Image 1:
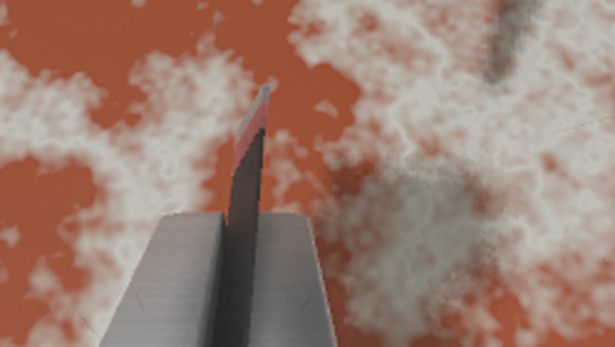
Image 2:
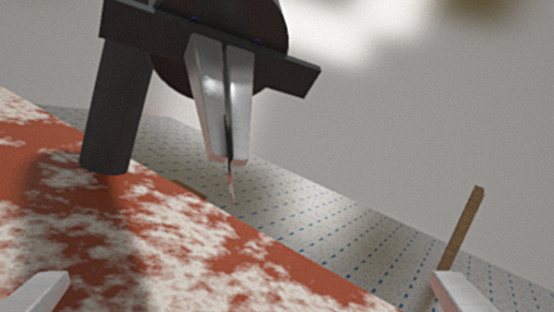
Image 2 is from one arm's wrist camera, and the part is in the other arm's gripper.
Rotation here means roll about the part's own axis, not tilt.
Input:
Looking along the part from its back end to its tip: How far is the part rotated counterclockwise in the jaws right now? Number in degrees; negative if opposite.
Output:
-27
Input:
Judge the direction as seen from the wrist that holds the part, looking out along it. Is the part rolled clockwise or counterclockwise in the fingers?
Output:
clockwise
